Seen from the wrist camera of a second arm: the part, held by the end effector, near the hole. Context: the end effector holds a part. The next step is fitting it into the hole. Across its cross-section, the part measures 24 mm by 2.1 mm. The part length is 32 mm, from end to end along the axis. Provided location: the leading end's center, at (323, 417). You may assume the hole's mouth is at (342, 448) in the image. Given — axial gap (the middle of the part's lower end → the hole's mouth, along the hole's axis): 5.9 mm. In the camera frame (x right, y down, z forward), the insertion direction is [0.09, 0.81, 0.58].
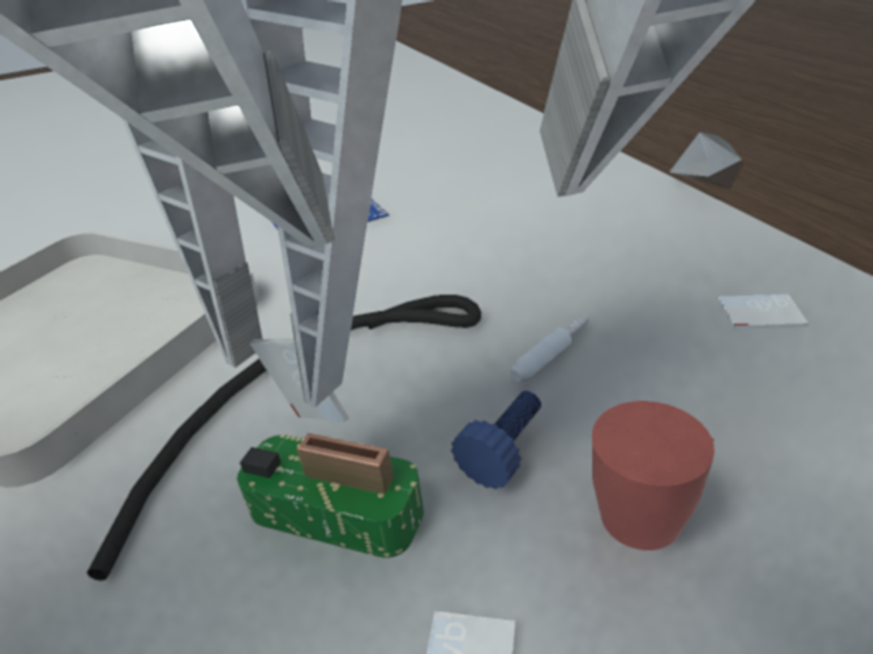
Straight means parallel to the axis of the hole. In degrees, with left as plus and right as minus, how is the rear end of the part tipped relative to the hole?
+16°
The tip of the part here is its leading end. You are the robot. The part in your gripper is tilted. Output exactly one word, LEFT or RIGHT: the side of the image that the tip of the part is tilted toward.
RIGHT
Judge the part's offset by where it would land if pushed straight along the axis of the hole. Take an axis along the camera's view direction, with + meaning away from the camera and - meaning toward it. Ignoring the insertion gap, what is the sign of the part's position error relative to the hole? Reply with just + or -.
+
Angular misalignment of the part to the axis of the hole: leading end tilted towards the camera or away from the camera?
towards
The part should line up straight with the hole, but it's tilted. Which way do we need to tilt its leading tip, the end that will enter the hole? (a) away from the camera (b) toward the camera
a
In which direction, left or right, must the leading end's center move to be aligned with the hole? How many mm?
right, 3.6 mm
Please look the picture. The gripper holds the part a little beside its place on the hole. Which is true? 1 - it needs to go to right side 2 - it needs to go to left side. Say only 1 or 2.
1
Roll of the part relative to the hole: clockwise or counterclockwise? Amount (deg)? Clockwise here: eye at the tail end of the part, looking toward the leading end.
clockwise, 13°
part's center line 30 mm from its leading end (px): (276, 345)
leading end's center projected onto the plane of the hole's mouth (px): (326, 430)
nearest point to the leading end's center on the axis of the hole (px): (338, 434)
